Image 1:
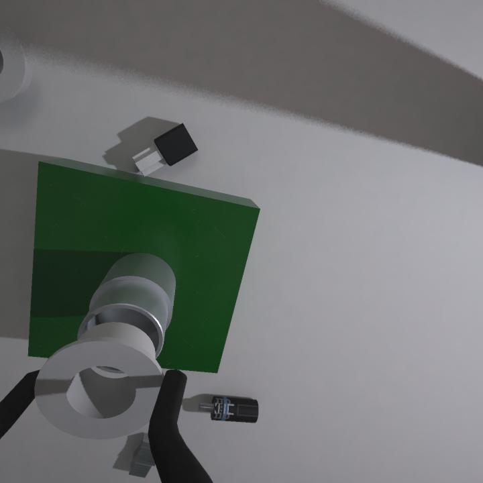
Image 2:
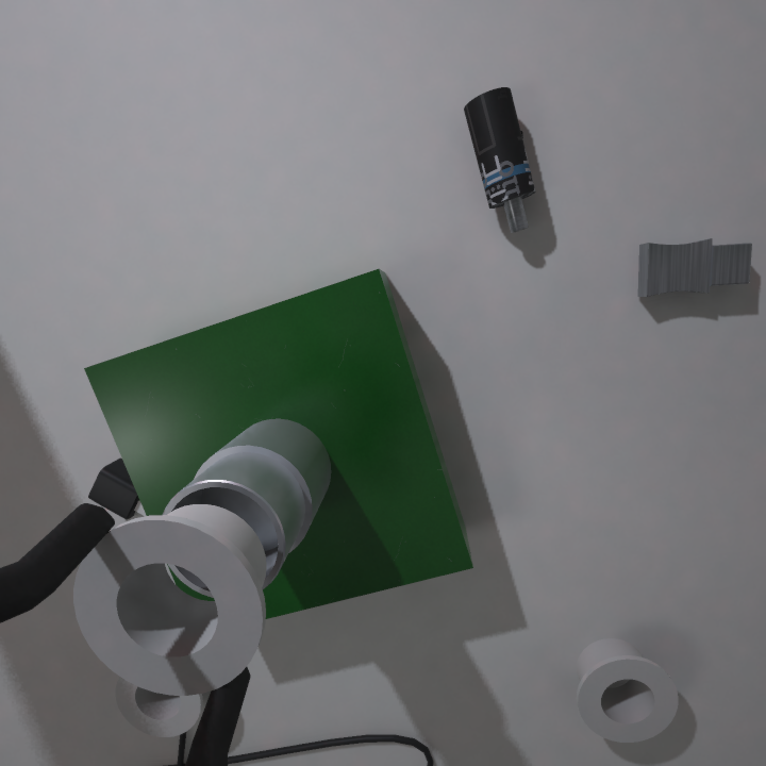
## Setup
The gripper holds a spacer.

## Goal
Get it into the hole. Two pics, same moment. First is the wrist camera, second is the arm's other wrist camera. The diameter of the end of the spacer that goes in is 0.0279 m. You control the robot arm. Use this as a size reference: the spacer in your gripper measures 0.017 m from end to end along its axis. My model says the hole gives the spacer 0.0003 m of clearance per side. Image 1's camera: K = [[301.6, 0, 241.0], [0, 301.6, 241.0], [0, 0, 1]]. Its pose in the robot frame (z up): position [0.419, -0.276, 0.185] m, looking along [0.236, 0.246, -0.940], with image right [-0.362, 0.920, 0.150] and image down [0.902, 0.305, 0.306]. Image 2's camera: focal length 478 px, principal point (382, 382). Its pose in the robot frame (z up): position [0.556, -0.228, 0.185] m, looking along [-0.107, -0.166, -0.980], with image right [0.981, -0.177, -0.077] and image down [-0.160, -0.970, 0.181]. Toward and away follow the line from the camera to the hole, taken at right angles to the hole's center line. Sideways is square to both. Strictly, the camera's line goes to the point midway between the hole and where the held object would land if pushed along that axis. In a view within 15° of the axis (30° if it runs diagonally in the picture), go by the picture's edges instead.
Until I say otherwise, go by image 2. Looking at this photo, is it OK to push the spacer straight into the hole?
Yes. It's lined up and straight, so push it straight in.
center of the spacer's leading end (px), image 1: (115, 355)
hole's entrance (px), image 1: (121, 340)
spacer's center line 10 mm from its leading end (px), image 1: (108, 375)
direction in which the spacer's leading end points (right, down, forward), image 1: [-0.15, -0.31, 0.94]
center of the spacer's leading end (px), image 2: (206, 561)
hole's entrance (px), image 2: (221, 541)
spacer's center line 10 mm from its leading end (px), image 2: (185, 587)
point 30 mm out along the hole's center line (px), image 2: (154, 624)
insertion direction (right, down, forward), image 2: [0.08, -0.18, 0.98]
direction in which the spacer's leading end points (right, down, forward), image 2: [0.08, -0.18, 0.98]
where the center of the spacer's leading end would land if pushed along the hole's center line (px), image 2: (222, 542)
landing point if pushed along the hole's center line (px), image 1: (121, 340)
